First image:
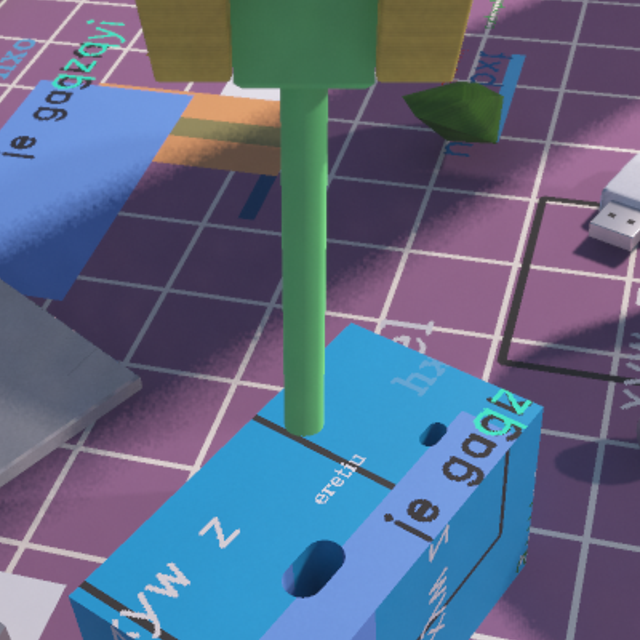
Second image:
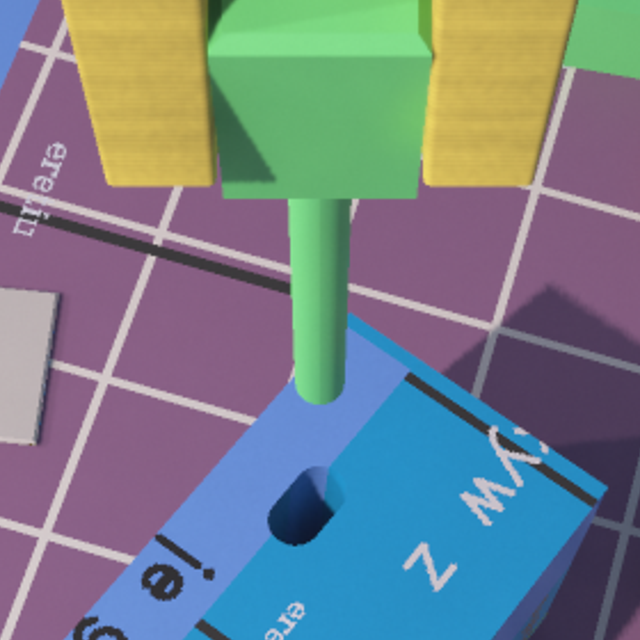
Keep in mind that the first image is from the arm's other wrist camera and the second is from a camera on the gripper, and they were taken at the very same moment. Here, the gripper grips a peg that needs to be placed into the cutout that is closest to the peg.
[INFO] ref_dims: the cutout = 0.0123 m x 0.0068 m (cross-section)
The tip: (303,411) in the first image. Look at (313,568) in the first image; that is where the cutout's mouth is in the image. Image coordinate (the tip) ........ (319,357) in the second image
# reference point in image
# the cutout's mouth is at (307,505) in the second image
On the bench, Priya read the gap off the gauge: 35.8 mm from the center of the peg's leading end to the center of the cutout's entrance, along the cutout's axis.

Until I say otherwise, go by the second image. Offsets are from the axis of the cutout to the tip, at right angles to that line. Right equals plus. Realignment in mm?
0.7 mm
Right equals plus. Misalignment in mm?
-0.7 mm
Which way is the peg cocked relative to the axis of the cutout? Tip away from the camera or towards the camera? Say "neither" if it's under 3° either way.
Away
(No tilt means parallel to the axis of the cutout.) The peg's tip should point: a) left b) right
a
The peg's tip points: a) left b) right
b
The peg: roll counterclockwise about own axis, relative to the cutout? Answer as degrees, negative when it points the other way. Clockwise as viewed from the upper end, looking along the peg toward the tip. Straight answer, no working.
37
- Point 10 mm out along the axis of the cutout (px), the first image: (310,528)
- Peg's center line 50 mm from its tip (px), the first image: (303,57)
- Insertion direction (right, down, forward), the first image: [0.06, 0.70, 0.71]
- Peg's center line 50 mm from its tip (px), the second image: (319,111)
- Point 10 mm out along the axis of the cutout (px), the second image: (312,469)
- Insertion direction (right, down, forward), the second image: [-0.06, 0.35, 0.94]
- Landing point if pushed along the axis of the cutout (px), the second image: (302,501)
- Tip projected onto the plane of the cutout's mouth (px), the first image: (317,570)
